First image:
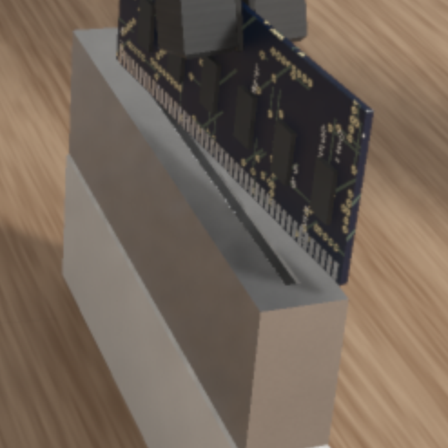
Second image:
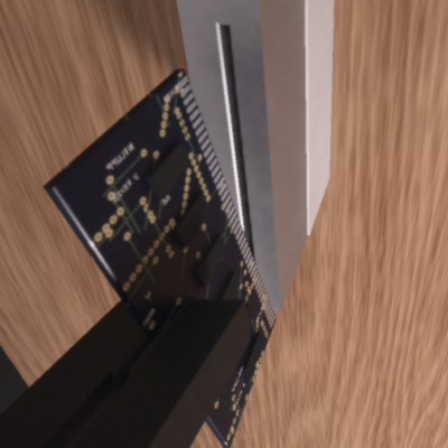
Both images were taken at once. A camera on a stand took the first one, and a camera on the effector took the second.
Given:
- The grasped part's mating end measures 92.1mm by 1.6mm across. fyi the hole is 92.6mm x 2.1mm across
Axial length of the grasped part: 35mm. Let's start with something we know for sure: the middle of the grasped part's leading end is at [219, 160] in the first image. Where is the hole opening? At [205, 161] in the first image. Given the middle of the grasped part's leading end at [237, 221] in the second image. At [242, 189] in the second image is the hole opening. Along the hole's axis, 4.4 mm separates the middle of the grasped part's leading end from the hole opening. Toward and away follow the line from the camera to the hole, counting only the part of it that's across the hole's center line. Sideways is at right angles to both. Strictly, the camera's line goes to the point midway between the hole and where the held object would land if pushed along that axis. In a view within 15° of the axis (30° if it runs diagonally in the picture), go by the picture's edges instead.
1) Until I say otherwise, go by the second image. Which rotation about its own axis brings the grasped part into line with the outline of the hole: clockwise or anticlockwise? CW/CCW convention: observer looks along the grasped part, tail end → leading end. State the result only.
clockwise

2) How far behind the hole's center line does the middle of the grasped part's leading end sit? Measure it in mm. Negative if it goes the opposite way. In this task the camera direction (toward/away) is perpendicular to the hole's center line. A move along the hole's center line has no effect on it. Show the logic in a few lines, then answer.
The second image: leading end at [237, 221], hole at [242, 189]
The first image: leading end at [219, 160], hole at [205, 161]
Let g be the gap along the axis, d the offset away from the second image's camera, and s the offset to the right in the second image
s ≈ 3.1 mm
In the second image it looks 7.9 mm out along the axis: 0.74 g + 0.67 d - 0.01 s = 7.9
In the first image it looks 0.5 mm out along the axis: 0.88 g - 0.47 d - 0.03 s = 0.5
Solving: g = 4.4 mm, d = 7.0 mm
So: 7.0

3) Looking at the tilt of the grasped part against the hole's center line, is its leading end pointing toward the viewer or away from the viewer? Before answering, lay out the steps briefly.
If it were straight, the grasped part would be seen about 51° from end-on
It's seen about 53° from end-on
Its tail end leans 53 - 51 = 2° away from the viewer, so its leading end points toward the viewer
So: toward
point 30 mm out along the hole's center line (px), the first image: [216, 25]
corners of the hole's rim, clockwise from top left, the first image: [134, 70], [143, 69], [293, 277], [283, 278]
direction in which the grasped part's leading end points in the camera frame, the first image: [-0.12, 0.85, 0.51]
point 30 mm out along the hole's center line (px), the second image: [183, 287]
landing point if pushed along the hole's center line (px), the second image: [244, 209]
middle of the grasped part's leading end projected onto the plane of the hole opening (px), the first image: [217, 179]
